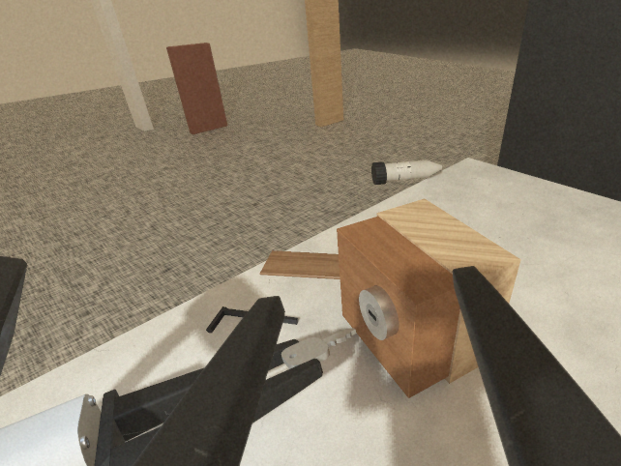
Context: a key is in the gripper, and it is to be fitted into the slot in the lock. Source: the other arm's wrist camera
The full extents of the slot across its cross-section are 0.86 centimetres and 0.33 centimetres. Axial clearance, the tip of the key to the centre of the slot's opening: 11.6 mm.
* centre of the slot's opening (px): [372, 315]
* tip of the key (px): [354, 330]
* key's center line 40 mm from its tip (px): [289, 360]
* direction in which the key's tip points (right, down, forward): [0.83, -0.33, 0.45]
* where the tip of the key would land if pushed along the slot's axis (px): [372, 323]

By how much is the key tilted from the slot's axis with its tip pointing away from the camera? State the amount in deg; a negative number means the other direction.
+1

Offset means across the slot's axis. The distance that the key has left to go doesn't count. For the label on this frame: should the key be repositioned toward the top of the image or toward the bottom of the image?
Top

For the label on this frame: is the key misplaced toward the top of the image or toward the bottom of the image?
Bottom

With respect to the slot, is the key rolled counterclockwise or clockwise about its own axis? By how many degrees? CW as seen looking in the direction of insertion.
Can't tell exactly from this view: somewhere between 1 deg clockwise and 33 deg counterclockwise. I'd look again from closer, or from another side.
